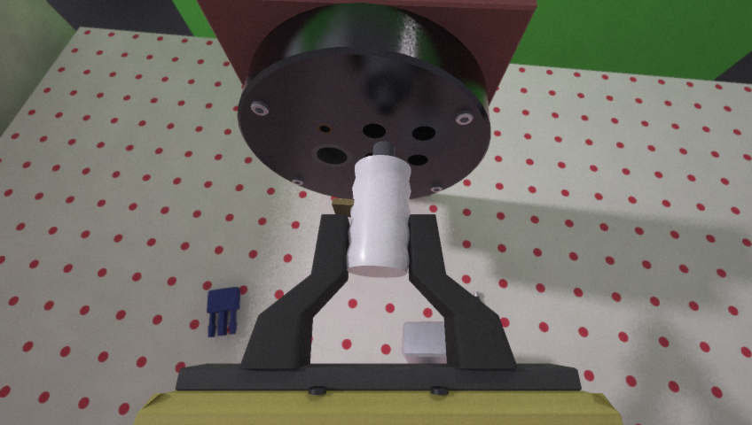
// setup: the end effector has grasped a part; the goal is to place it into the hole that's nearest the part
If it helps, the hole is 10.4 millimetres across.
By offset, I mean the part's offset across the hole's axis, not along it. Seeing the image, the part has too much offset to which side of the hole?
The right
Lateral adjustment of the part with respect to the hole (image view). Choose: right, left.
Left
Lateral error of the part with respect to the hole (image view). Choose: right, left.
Right
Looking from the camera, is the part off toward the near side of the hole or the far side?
Near side
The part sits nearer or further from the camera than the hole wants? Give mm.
Nearer, 2.8 mm.
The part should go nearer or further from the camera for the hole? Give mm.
Further, 2.8 mm.
